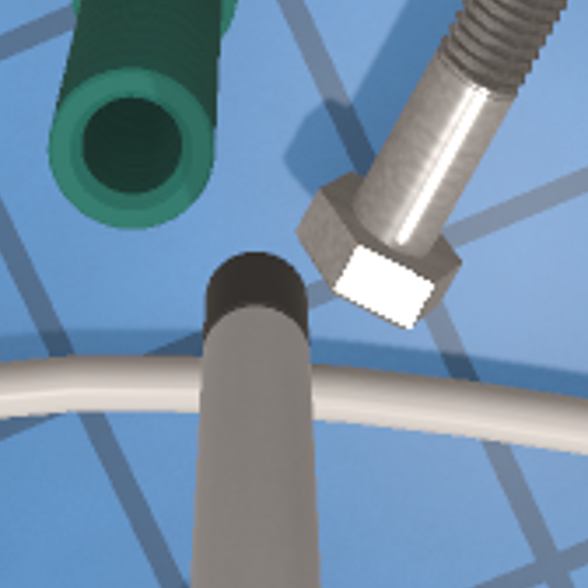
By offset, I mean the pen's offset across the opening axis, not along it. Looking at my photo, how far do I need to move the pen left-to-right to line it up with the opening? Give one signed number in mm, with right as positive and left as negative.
-14.2 mm
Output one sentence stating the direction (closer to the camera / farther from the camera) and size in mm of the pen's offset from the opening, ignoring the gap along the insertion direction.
The pen is 9.9 mm farther from the camera.
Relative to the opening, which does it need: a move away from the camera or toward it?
toward
